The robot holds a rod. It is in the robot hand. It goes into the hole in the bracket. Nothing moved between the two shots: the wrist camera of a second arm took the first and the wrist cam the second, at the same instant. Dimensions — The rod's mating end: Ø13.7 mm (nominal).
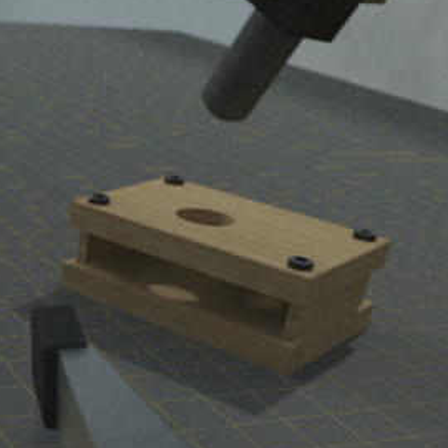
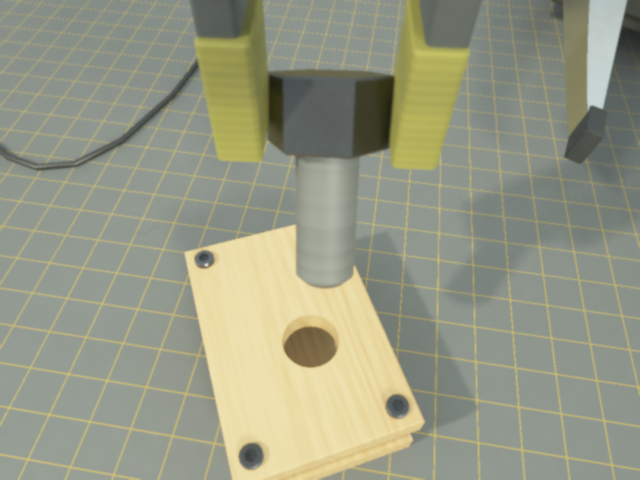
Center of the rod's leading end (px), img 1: (221, 108)
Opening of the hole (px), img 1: (205, 217)
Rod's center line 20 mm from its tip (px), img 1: (263, 47)
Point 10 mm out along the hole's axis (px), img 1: (211, 181)
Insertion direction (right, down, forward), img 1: [-0.09, 0.90, 0.42]
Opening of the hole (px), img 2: (310, 340)
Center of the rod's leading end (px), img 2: (324, 279)
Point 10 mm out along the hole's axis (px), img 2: (310, 324)
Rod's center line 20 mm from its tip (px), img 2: (326, 198)
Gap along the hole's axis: 30.1 mm
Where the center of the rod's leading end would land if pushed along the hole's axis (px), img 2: (321, 335)
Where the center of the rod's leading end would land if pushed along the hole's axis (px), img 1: (200, 219)

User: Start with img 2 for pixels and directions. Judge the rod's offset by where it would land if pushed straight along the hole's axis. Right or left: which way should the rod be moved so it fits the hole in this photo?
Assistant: left

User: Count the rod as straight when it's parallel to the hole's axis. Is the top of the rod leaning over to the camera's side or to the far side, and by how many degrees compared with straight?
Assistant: To the far side, 31.3 degrees.

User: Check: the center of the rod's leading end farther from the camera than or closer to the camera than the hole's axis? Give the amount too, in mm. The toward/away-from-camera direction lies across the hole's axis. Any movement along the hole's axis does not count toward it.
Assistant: 1.8 mm farther

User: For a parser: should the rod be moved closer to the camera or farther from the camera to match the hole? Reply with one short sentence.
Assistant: It should be moved closer to the camera.
